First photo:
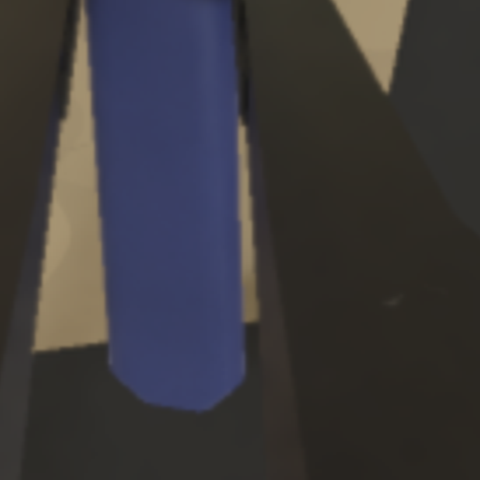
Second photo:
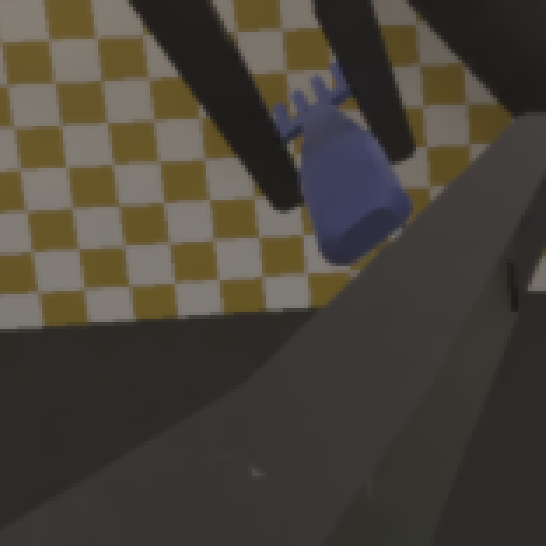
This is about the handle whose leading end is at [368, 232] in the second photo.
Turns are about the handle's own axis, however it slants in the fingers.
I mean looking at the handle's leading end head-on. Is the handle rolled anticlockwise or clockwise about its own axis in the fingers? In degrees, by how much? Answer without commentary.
Anticlockwise, 14°
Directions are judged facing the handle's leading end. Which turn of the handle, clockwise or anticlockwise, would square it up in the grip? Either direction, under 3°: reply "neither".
Clockwise
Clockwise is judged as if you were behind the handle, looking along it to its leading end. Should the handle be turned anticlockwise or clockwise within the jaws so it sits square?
Anticlockwise
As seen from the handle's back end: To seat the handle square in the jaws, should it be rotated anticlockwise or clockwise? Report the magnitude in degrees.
Anticlockwise, 14°
